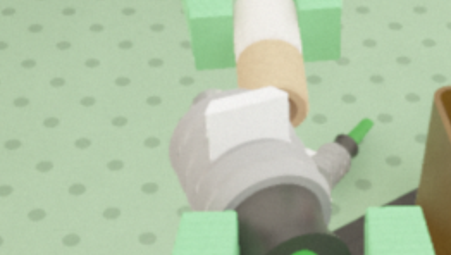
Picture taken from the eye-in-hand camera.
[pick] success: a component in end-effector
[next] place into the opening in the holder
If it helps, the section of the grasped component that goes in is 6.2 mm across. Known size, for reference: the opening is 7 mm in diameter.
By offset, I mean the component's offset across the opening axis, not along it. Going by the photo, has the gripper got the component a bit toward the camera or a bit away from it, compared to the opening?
A bit toward the camera, 3.3 mm.

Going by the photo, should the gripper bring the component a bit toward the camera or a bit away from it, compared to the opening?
A bit away from the camera, 3.3 mm.

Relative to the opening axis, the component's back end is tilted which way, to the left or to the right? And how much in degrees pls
16 deg right

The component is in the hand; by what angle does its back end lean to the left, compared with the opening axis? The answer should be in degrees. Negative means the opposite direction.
-16

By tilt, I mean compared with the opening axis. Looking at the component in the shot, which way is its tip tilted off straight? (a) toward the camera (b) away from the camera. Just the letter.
b

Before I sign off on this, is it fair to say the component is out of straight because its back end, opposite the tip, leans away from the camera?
No

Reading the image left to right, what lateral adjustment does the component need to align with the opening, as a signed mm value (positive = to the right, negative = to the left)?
+9.8 mm

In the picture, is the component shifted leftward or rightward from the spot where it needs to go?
It's shifted leftward.
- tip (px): [209, 105]
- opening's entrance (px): [275, 111]
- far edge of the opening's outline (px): [275, 127]
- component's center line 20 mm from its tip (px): [252, 186]
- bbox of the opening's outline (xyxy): [252, 94, 297, 127]
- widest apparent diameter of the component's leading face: 41 px
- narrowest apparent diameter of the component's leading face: 33 px
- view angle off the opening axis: 45 deg

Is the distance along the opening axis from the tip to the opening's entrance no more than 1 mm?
yes
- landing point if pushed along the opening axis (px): [209, 100]
